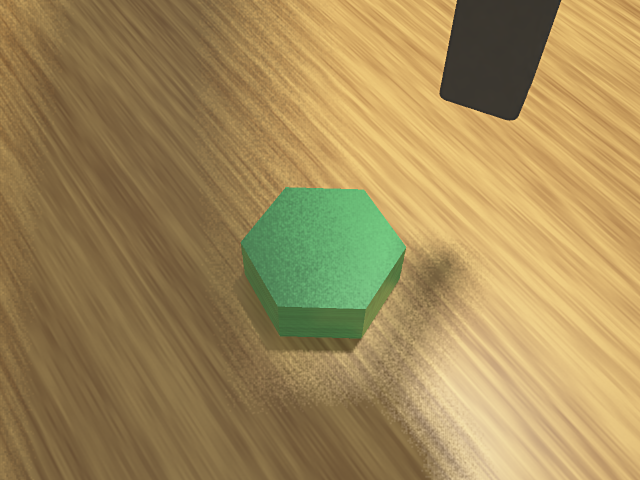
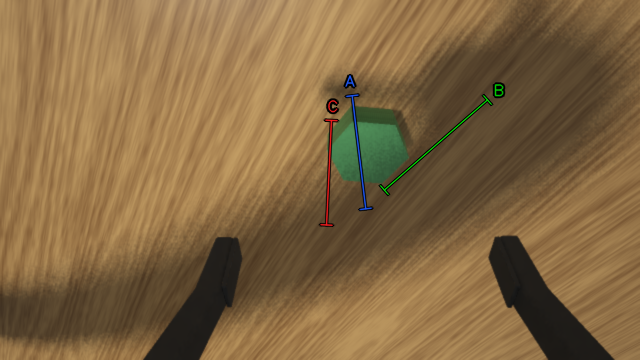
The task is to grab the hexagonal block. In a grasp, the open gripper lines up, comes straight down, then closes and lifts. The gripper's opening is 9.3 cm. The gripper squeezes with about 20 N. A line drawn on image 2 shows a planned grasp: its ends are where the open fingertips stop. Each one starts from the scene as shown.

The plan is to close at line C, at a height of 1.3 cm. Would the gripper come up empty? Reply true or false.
true

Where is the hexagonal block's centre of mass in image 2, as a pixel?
[367, 145]

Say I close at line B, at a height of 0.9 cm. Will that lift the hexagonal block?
No.
